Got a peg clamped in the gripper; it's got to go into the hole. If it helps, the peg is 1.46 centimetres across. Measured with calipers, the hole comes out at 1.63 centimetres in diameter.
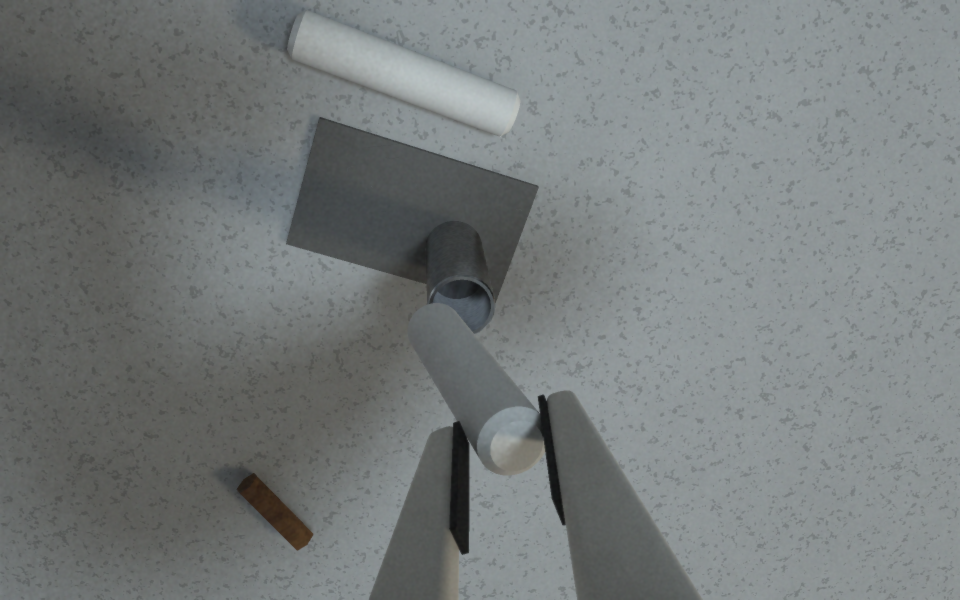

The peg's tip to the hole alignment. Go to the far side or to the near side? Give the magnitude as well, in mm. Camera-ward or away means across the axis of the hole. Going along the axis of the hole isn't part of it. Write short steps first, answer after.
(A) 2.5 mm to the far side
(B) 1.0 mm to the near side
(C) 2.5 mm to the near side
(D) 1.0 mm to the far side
Tip at (432, 326), hole at (461, 307)
Gap along the axis ≈ 9.0 mm
Pushed straight in, it lands at (432, 313)
Its miss has a component of 3.3 px to the far side
Scale that way ≈ 3.32 px/mm
Offset = 3.3 / 3.32 = 1.0 mm
So: B
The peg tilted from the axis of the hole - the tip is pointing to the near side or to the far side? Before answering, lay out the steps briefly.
Tip at (432, 326)
50 mm back along its center line: (487, 404)
If it were straight, that would be at (437, 427)
The difference has a component of 14.5 px to the near side
At about 4.11 px/mm, that's 14.5 / 4.11 = 3.5 mm
Its tail end leans asin(3.5 / 50) = 4° that way, so its tip points to the far side
So: Far side
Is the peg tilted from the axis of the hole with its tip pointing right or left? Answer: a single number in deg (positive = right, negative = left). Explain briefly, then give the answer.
Tip at (432, 326)
50 mm back along its center line: (487, 404)
If it were straight, that would be at (437, 427)
The difference has a component of 51.7 px right
At about 4.76 px/mm, that's 51.7 / 4.76 = 10.9 mm
Its tail end leans asin(10.9 / 50) = 13° that way, so its tip points left
So: -13
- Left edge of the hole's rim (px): (432, 309)
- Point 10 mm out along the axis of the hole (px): (463, 322)
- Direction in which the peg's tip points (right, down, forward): [-0.27, -0.29, 0.92]
